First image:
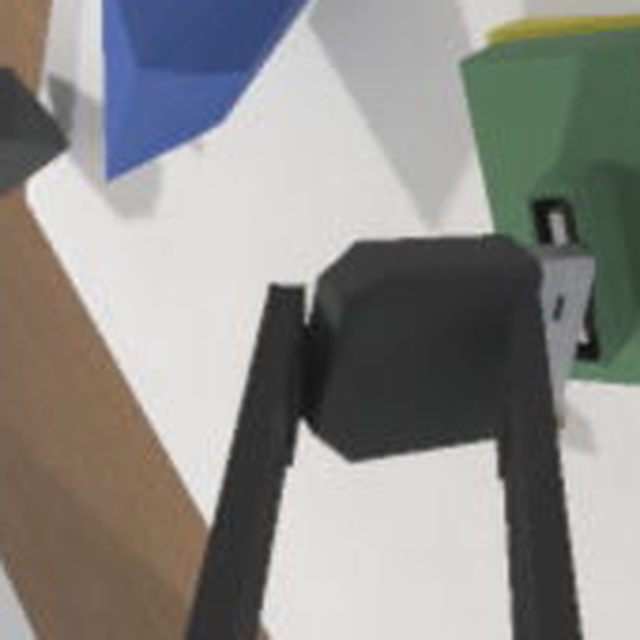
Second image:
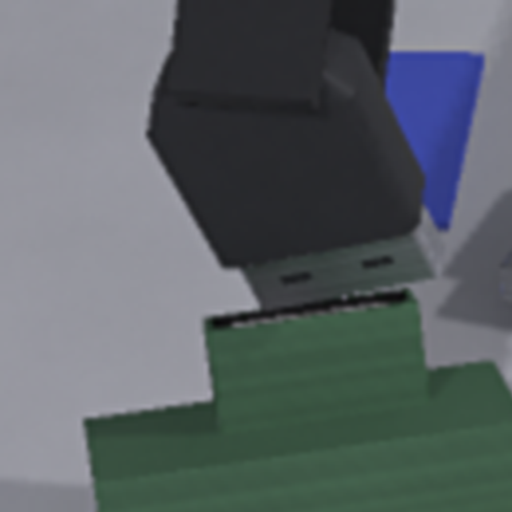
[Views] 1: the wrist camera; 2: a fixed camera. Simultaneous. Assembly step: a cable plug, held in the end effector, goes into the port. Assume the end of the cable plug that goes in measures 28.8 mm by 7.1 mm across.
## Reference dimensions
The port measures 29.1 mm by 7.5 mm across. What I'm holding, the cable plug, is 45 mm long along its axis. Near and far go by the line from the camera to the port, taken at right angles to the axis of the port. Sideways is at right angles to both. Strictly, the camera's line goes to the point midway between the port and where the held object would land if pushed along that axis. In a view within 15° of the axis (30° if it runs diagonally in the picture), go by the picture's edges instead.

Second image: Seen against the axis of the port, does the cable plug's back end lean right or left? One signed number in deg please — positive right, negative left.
-16

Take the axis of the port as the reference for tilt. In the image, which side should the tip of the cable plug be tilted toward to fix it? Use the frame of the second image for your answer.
Left

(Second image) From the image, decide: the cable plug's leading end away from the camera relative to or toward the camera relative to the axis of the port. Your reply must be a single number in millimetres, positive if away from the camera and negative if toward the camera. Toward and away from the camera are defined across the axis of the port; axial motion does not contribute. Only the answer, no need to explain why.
+1

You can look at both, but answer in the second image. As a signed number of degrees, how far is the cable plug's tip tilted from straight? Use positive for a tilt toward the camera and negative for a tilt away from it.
-31°

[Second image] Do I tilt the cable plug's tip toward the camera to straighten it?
Yes.

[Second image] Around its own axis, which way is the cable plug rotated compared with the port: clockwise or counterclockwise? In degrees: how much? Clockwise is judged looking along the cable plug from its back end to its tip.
19 deg clockwise
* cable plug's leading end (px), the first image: (565, 329)
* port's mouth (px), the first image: (566, 280)
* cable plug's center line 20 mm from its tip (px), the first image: (463, 339)
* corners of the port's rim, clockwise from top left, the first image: (529, 198), (571, 198), (603, 362), (562, 358)
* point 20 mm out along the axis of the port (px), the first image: (516, 338)
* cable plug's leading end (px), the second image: (352, 277)
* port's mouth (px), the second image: (309, 309)
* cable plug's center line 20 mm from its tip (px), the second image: (302, 184)
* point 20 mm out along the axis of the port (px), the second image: (292, 173)
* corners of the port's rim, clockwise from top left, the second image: (209, 317), (404, 289), (410, 301), (213, 330)
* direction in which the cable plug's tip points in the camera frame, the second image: [0.34, 0.49, 0.81]
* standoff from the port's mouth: 4 mm
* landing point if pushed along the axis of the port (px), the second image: (355, 303)
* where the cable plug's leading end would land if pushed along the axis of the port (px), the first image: (574, 318)

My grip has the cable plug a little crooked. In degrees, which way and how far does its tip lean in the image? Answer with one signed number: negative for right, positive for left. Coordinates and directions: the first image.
-33°

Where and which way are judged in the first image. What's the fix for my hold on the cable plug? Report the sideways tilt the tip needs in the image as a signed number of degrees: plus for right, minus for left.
-33°
